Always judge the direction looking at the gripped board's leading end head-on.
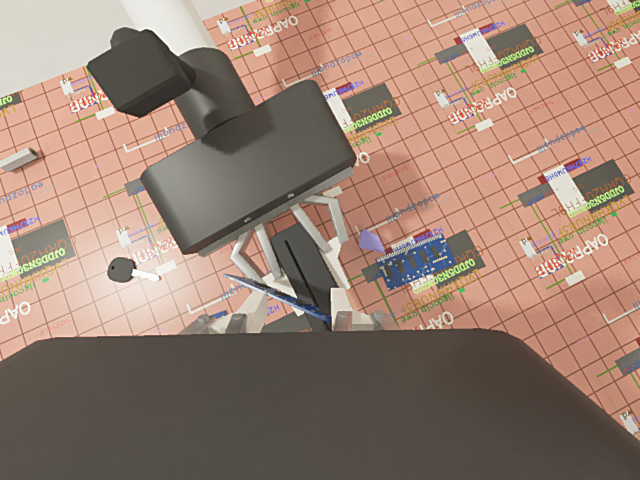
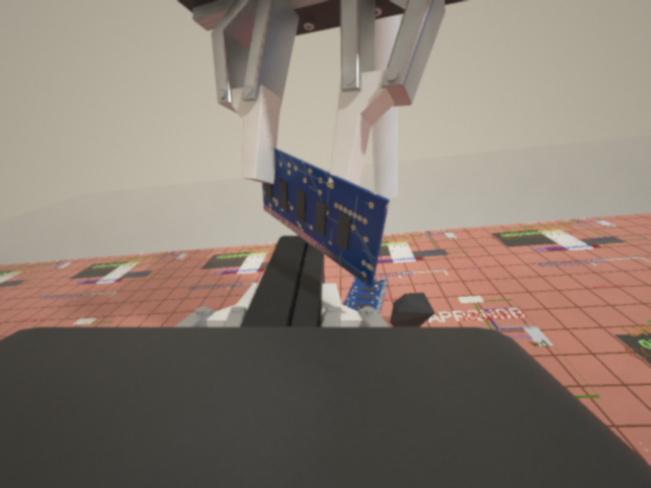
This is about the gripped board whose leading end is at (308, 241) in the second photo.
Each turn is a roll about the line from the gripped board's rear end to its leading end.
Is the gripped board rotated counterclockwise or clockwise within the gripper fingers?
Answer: counterclockwise
